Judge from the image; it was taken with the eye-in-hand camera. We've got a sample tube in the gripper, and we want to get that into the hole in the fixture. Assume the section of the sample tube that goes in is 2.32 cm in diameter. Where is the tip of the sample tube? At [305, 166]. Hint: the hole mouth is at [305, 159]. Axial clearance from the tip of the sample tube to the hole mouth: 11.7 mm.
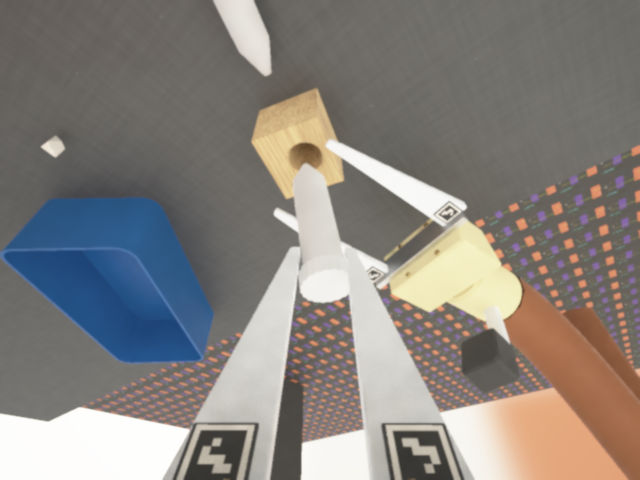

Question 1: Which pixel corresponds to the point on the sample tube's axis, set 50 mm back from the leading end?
[314, 211]
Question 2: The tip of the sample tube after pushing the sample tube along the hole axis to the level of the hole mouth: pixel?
[306, 158]
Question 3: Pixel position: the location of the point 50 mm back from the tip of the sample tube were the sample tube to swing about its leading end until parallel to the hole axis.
[304, 211]
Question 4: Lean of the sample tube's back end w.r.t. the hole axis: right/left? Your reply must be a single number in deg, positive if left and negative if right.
-7
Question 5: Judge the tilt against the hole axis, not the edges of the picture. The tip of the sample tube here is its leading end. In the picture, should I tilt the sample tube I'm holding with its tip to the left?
No
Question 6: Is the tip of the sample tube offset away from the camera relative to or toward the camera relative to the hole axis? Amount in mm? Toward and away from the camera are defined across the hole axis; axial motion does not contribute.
toward, 0.7 mm
